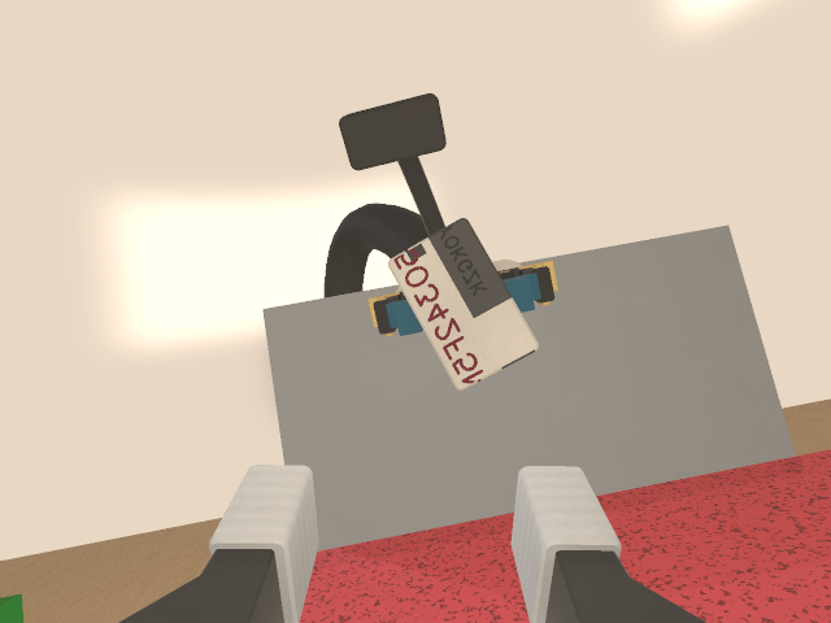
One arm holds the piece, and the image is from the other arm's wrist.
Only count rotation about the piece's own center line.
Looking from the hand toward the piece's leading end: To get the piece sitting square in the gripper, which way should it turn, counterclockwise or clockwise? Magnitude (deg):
18° counterclockwise
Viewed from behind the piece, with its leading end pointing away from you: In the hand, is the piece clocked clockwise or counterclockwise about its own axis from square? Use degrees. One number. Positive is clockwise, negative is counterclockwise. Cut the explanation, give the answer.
+18
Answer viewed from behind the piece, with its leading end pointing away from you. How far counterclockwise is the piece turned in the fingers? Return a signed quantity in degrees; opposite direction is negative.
-18
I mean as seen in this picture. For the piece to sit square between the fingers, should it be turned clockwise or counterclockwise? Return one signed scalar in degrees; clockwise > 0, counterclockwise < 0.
+18
